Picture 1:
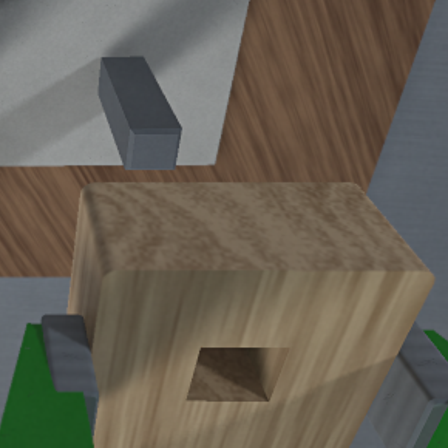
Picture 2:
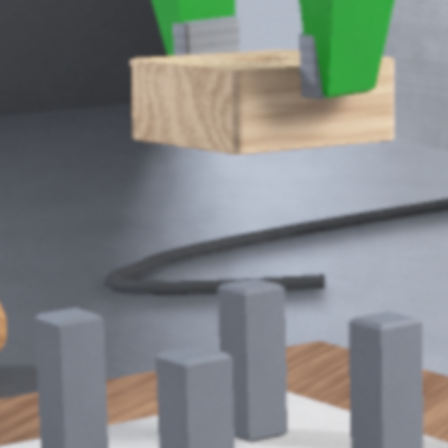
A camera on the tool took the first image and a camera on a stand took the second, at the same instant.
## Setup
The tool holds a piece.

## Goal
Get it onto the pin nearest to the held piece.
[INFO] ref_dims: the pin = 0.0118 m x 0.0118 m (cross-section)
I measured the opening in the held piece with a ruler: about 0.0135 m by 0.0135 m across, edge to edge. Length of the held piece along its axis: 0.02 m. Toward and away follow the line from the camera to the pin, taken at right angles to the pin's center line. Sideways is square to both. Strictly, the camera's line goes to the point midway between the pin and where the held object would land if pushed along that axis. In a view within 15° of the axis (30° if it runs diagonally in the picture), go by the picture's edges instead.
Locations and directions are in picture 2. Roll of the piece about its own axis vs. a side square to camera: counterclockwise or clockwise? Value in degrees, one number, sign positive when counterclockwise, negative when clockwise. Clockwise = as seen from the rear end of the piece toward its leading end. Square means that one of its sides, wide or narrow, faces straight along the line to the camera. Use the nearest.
+35
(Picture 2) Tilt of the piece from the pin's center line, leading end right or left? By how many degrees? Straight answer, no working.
Left, 1°
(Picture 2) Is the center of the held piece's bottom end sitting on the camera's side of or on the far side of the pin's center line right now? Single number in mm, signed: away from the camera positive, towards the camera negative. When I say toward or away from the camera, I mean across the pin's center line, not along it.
+1.5
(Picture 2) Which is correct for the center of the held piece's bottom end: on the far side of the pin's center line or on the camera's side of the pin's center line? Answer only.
Far side
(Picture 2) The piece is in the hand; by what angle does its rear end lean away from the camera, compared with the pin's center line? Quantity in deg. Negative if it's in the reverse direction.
+1
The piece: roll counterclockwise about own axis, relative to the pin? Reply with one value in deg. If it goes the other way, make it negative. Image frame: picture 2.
-1
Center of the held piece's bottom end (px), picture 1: (196,279)
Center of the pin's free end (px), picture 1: (154,152)
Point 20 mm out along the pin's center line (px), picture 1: (179,208)
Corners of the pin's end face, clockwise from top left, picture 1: (135,134), (178,134), (172,169), (130,169)
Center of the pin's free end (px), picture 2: (250,284)
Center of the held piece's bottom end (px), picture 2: (261,139)
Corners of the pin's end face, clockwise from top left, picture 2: (223,283), (255,278), (278,284), (246,289)
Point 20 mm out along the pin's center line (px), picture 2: (248,204)
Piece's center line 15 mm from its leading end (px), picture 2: (260,78)
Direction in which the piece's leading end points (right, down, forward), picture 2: [0.02, 0.98, 0.18]
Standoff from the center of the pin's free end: 35.6 mm
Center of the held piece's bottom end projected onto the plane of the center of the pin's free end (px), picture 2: (265,282)
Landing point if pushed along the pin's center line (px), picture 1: (148,165)
